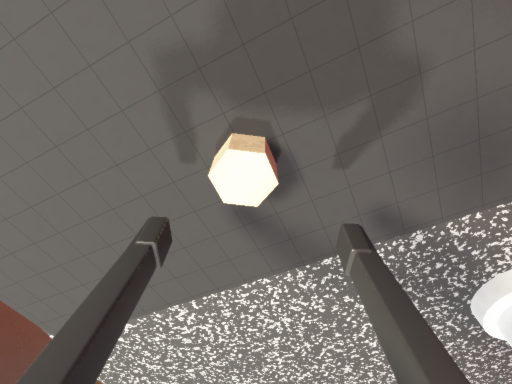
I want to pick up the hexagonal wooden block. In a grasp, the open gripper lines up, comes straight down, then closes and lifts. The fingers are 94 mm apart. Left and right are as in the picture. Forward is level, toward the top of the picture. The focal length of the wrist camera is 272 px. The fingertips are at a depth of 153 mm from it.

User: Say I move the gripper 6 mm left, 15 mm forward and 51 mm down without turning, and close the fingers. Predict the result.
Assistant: It's held firmly, and lifts cleanly.
